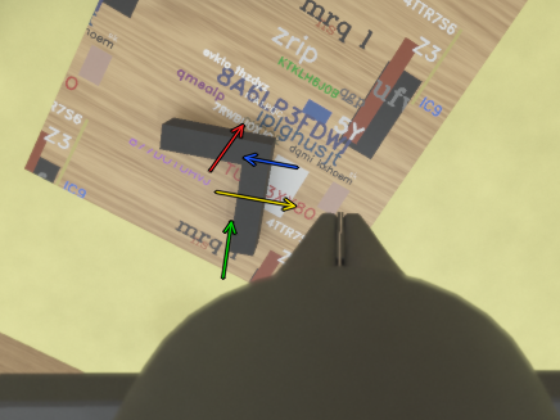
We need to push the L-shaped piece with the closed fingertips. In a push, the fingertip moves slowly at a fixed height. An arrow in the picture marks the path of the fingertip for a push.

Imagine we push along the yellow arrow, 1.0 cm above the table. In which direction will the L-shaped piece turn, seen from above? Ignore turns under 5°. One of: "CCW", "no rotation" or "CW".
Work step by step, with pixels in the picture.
The push goes from (216, 191) to (294, 206).
In the picture, it goes mostly right.
The center of mass is at (235, 174).
The push's line passes below the center of mass.
Pushing right, below the center of mass, turns it counterclockwise.
Answer: CCW
